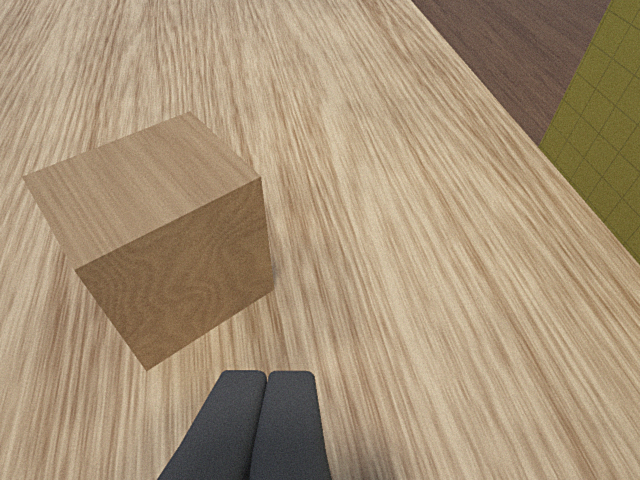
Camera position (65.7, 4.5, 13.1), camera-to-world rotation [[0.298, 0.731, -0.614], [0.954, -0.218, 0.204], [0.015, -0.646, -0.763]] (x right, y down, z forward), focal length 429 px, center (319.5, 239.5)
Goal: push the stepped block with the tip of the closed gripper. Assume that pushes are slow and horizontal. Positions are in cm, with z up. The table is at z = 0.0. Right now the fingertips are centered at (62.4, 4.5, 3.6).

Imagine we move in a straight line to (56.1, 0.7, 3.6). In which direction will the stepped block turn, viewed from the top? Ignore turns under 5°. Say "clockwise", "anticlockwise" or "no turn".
clockwise

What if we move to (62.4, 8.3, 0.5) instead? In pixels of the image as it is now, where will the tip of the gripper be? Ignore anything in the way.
(402, 412)

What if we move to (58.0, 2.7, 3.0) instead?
(171, 286)
